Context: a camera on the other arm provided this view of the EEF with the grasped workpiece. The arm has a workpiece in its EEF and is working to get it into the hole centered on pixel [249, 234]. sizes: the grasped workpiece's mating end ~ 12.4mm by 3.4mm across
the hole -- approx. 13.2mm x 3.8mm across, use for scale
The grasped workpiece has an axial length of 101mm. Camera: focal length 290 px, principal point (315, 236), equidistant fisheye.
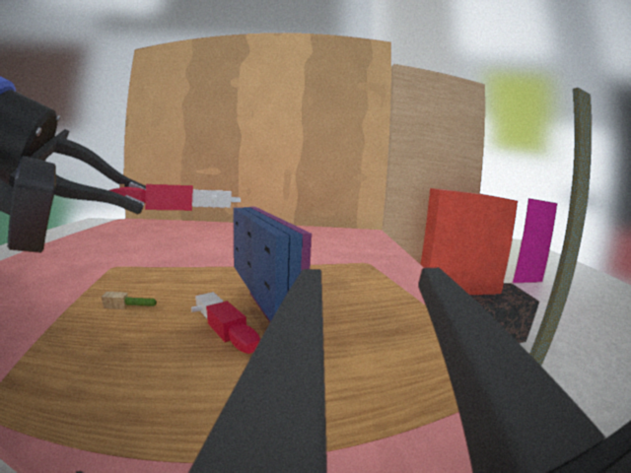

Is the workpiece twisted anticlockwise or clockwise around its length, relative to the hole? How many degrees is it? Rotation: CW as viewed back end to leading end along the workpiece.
Unclear from this view: probably between 7 degrees clockwise and 23 degrees anticlockwise. I'd look again from closer, or from another side.

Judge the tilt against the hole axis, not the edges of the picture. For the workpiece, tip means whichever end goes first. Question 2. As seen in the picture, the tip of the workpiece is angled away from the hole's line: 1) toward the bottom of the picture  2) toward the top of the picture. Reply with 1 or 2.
1

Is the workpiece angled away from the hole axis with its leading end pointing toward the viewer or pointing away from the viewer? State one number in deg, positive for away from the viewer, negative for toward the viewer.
+4

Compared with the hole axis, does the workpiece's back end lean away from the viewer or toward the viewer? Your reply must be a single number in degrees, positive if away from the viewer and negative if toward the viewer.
-4

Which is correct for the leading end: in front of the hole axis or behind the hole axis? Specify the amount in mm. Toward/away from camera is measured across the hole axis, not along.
Hard to tell from this view: probably between 6.0 mm in front and 8.0 mm behind. A closer look or another angle would help.

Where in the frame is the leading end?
(238, 199)

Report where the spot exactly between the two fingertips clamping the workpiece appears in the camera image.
(144, 200)

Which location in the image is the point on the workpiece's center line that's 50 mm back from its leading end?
(175, 197)

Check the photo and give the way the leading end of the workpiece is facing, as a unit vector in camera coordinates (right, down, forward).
[0.85, 0.00, 0.52]

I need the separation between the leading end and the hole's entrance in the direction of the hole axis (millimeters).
6.7 mm

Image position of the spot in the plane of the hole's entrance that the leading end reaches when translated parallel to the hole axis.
(246, 199)
